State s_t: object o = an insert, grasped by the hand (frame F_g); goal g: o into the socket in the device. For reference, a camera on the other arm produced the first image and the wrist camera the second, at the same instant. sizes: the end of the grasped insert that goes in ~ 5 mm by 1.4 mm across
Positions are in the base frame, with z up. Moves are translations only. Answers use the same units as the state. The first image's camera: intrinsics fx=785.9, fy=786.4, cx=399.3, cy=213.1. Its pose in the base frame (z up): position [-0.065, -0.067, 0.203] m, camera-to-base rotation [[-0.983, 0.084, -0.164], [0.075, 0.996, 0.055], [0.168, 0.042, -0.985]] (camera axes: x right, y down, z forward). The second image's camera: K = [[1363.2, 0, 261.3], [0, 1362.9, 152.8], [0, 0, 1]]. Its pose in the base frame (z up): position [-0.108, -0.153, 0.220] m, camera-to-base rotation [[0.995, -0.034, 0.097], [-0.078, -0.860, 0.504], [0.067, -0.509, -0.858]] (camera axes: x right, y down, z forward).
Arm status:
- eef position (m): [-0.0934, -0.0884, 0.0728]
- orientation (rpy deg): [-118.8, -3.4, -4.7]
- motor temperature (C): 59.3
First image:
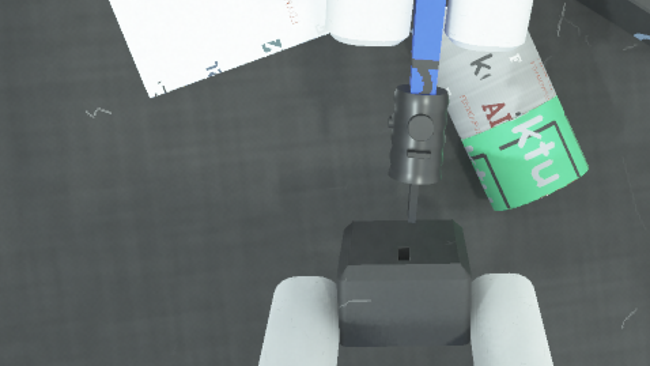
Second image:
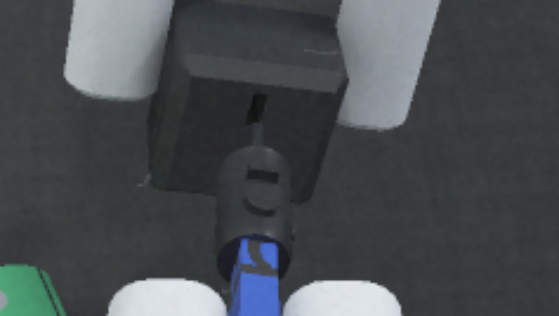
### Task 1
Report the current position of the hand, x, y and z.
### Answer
[-0.0934, -0.0884, 0.0728]
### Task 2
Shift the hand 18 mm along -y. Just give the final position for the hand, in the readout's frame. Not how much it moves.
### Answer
[-0.0934, -0.1064, 0.0728]
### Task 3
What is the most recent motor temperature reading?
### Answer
59.3 C
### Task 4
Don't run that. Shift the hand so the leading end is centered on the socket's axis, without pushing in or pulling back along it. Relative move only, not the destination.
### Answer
[0.0011, -0.0006, -0.0017]
